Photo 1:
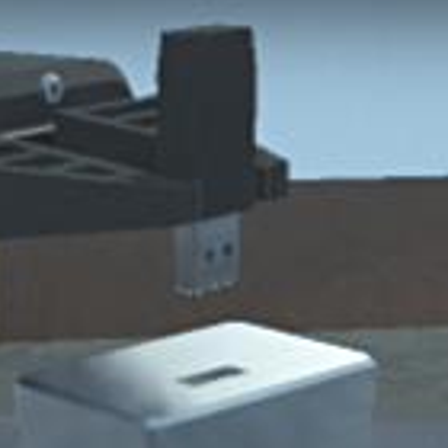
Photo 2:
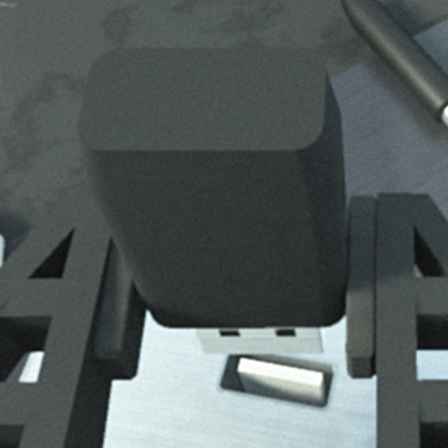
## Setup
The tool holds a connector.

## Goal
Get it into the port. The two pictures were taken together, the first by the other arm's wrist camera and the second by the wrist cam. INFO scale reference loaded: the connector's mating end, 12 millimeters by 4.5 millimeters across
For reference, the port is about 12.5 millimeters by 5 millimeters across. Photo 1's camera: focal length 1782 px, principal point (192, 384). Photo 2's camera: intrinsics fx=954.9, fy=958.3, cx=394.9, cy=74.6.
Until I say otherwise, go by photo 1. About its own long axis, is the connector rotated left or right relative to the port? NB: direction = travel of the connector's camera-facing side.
Right
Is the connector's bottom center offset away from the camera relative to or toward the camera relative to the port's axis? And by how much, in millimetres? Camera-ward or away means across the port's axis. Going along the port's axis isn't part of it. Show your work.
Photo 1: bottom at (207, 285), port at (212, 376)
Photo 2: bottom at (265, 333), port at (277, 377)
Let g be the gap along the axis, d the offset away from photo 1's camera, and s the offset to the right in photo 1
s ≈ -0.8 mm
In photo 1 it looks 14.8 mm out along the axis: 0.96 g + 0.28 d = 14.8
In photo 2 it looks -0.1 mm across the axis (right is positive): -0.95 d - 0.3 s = -0.1
Solving: g = 15.3 mm, d = 0.4 mm
=> Away, 0.4 mm
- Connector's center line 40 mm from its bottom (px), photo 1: (207, 35)
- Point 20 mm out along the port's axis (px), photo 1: (212, 257)
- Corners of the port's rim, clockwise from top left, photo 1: (173, 380), (228, 365), (249, 371), (195, 386)
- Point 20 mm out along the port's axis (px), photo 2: (259, 306)
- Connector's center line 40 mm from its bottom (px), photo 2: (206, 105)
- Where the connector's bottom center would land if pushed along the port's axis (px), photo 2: (278, 384)
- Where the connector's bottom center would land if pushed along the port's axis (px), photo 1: (207, 375)
